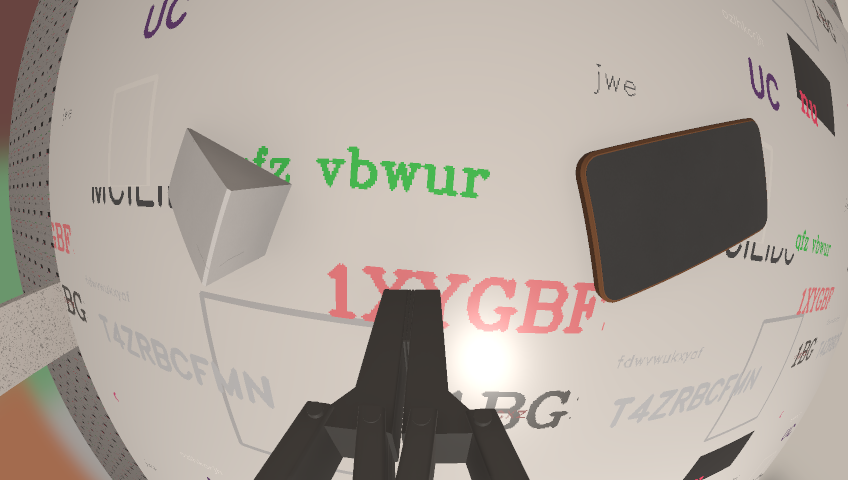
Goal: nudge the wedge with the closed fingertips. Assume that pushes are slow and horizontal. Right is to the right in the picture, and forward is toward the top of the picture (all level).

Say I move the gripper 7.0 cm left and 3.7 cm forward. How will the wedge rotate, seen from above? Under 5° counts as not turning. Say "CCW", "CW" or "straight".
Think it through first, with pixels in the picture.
The push goes from (412, 310) to (251, 221).
In the picture, it goes mostly left.
The center of mass is at (217, 200).
The push's line passes through the center of mass.
Pushing left, through the center of mass, slides it with almost no turn.
Answer: straight
